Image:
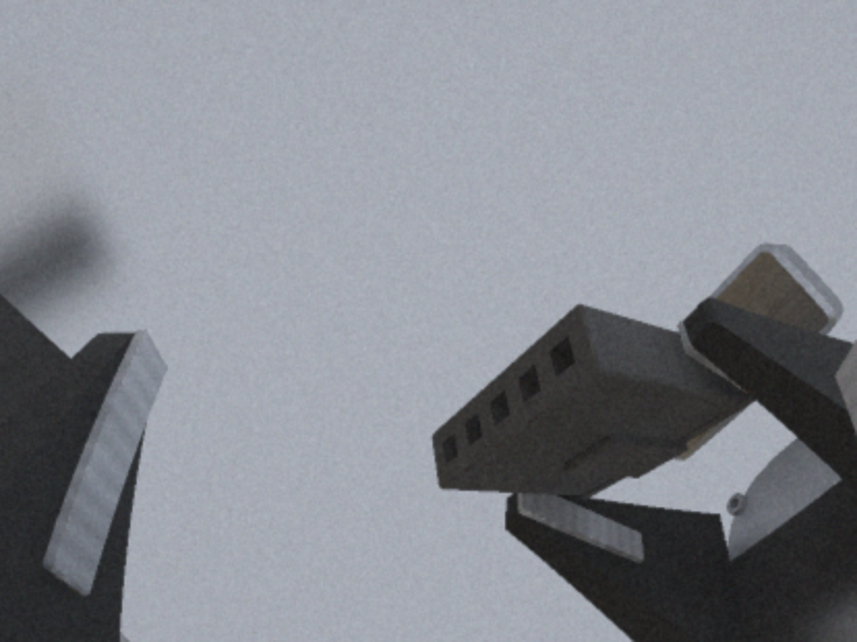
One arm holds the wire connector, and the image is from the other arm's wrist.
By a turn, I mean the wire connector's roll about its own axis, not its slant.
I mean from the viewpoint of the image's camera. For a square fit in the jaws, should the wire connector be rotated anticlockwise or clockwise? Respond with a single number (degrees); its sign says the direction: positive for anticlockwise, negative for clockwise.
12

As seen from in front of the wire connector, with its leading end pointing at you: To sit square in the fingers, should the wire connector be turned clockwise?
No

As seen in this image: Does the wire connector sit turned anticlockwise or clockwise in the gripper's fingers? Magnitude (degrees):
Clockwise, 12 degrees

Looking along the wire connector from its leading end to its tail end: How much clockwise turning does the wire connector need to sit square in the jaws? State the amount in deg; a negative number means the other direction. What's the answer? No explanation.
-12
